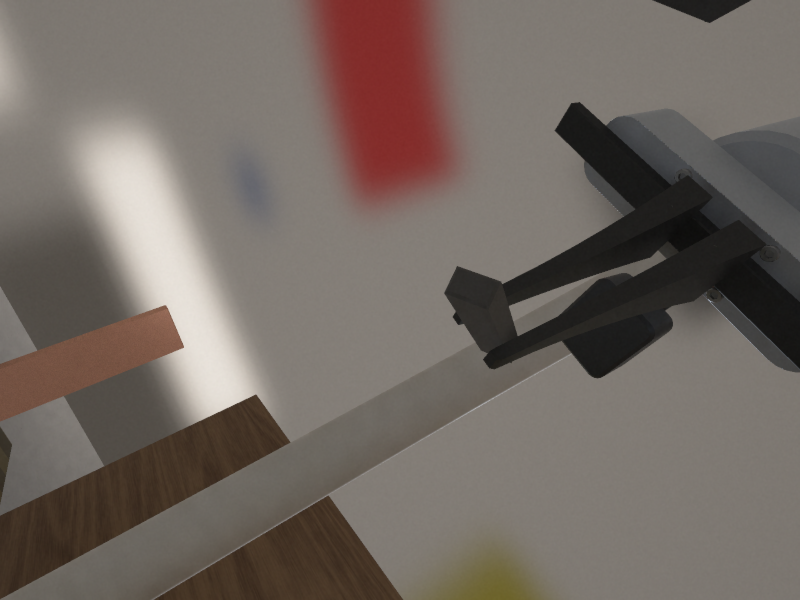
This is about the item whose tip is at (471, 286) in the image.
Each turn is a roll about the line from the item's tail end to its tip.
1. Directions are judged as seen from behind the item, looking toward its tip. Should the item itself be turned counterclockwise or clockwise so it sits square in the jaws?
counterclockwise
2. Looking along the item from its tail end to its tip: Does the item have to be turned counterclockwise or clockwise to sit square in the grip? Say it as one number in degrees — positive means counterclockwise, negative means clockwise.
31
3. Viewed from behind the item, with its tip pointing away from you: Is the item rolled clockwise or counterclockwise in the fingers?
clockwise
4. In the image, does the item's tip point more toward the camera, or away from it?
toward
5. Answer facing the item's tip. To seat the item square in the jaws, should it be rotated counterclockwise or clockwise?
clockwise
